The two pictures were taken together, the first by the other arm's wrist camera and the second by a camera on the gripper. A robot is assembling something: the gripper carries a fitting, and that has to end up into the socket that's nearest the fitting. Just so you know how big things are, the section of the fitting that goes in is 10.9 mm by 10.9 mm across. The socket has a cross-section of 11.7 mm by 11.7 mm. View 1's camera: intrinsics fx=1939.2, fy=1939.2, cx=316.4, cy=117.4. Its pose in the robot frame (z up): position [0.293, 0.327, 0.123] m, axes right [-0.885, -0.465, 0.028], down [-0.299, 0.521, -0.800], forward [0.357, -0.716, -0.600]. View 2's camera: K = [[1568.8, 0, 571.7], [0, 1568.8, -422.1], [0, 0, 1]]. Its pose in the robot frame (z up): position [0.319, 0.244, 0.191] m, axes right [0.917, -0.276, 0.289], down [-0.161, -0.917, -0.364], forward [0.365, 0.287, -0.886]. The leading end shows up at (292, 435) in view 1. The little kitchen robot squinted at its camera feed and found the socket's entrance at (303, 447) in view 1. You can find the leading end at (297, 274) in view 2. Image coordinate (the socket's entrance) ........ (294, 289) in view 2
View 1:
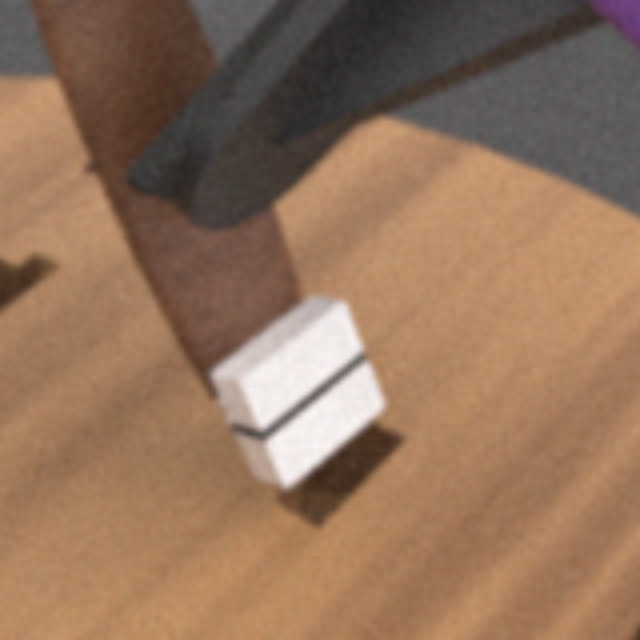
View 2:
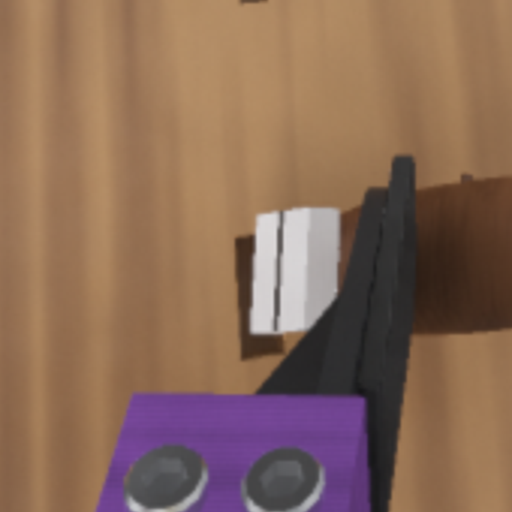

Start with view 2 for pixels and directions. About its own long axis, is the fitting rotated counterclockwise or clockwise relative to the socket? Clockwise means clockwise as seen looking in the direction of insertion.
Clockwise
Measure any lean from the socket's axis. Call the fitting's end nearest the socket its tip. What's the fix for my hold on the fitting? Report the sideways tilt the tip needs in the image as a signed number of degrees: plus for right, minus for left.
26°
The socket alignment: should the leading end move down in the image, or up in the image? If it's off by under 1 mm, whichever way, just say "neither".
Down
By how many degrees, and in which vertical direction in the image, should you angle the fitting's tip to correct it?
4° up
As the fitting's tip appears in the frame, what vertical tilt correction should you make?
Tip tilted up
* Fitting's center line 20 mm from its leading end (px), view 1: (200, 215)
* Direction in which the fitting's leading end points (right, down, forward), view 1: [0.34, 0.88, 0.34]
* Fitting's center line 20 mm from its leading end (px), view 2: (414, 261)
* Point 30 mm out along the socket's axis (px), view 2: (339, 301)
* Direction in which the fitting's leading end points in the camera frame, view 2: [-0.68, 0.35, 0.65]
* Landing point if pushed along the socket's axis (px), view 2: (293, 273)
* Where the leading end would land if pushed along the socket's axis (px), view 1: (291, 458)
